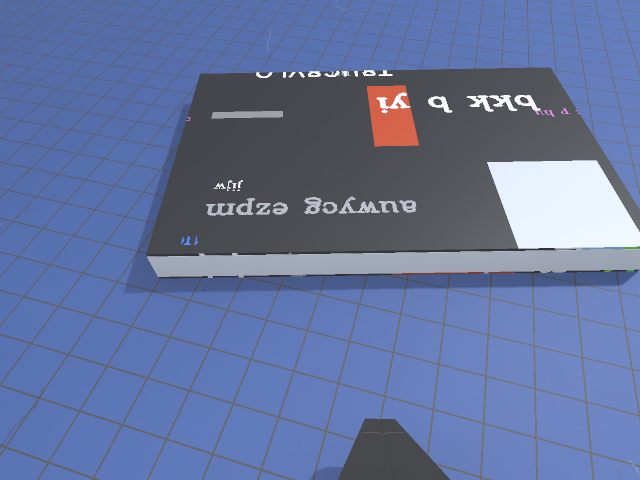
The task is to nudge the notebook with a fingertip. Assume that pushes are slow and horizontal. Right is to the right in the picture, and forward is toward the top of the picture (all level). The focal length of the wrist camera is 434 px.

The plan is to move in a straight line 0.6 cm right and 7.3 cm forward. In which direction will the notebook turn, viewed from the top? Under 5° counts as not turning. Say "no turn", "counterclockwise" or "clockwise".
no turn

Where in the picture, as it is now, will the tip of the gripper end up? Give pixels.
(378, 187)
